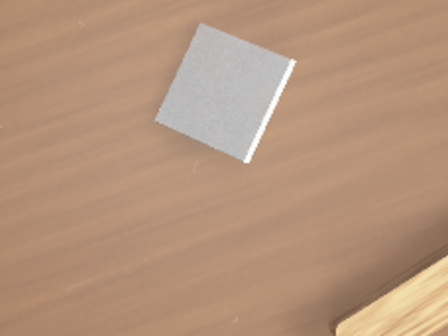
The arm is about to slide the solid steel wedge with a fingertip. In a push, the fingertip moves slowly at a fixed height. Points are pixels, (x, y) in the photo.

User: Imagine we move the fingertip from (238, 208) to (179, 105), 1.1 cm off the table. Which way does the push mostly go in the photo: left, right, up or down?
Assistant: up

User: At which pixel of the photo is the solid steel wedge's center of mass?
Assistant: (234, 97)

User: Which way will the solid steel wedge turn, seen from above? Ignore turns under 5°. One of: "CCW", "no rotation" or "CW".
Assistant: CW
